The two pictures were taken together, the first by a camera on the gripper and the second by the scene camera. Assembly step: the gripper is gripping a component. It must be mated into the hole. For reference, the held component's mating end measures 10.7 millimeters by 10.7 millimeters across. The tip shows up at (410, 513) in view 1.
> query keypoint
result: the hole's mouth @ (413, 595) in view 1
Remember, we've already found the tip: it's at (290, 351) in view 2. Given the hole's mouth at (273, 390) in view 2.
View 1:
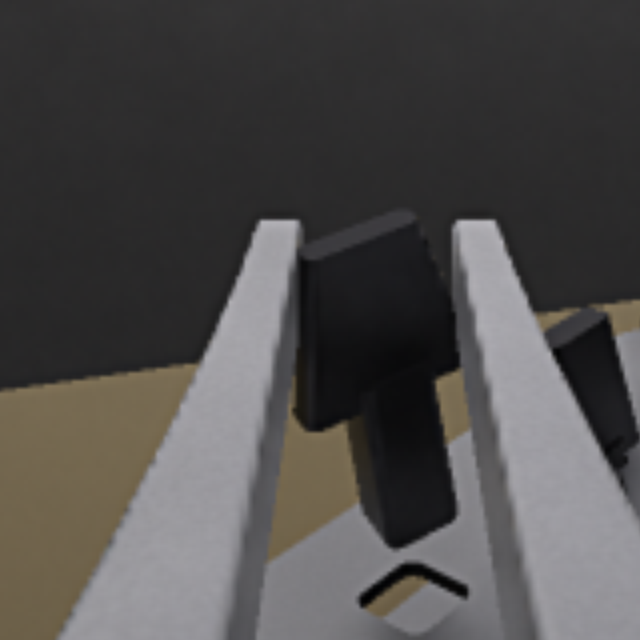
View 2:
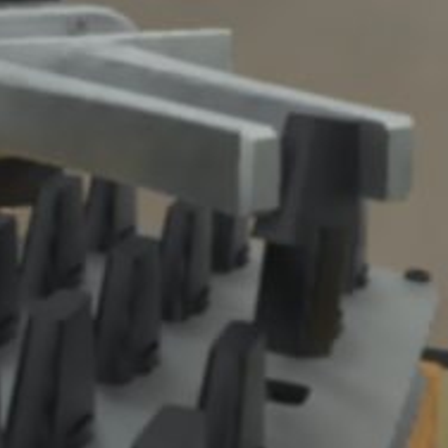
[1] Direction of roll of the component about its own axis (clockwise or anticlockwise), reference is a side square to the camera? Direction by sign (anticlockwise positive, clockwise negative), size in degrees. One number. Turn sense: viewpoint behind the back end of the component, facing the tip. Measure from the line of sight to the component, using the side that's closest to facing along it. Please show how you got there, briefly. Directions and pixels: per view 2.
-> Across its tip, its midline runs from (263, 345) to (317, 358)
Square to the camera, that would run from (259, 346) to (321, 357)
So it's rolled about 30° clockwise
Final answer: -30
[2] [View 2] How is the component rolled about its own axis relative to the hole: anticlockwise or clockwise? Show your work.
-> Across its tip, its midline runs from (263, 345) to (317, 358)
Matched to the hole, that would run from (259, 346) to (321, 357)
So it's rolled about 22° clockwise
Final answer: Clockwise
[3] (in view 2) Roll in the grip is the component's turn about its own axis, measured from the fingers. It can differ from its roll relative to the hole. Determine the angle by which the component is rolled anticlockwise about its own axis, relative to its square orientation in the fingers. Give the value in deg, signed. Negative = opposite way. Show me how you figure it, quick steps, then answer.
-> Across its tip, its midline runs from (263, 345) to (317, 358)
Square in the fingers, that would run from (273, 345) to (308, 358)
So it's rolled about 25° anticlockwise
Final answer: +25
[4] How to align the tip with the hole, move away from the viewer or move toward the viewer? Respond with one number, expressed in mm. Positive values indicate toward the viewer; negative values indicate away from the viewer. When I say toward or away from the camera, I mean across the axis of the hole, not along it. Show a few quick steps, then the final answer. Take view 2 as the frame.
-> View 2: tip at (290, 351), hole at (273, 390)
View 1: tip at (410, 513), hole at (413, 595)
Let g be the gap along the axis, d the offset away from view 2's camera, and s the offset to the right in view 2
s ≈ 2.0 mm
In view 2 it looks 6.5 mm out along the axis: 0.95 g + 0.32 d = 6.5
In view 1 it looks 8.9 mm out along the axis: 0.85 g - 0.42 d + 0.31 s = 8.9
Solving: g = 8.0 mm, d = -3.5 mm
Final answer: -3.5
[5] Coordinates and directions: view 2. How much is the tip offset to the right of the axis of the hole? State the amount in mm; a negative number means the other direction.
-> +2.0
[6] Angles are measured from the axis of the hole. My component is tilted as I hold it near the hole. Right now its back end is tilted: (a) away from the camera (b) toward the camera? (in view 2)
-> a
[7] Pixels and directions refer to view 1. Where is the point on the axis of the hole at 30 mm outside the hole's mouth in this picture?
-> (396, 355)
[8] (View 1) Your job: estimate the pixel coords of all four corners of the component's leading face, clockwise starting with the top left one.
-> (360, 509), (426, 476), (462, 517), (393, 553)
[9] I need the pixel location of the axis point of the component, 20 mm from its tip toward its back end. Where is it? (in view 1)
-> (383, 368)
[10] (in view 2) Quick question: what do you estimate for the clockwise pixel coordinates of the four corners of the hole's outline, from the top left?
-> (245, 373), (313, 386), (301, 407), (231, 394)
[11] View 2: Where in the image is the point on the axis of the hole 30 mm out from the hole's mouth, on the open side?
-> (295, 214)
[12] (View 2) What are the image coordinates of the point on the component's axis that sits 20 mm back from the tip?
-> (308, 230)
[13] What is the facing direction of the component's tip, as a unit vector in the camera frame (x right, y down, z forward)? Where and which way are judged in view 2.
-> [-0.14, 0.99, 0.03]
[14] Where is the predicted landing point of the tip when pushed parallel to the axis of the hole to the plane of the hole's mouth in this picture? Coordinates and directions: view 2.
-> (284, 398)
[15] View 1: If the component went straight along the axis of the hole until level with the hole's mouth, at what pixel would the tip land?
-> (414, 576)
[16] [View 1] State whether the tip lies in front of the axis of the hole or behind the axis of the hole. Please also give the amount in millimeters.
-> Behind, 3.9 mm
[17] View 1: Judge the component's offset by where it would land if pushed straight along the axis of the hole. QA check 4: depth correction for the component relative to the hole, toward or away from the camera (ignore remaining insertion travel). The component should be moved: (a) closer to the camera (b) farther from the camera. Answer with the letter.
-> a
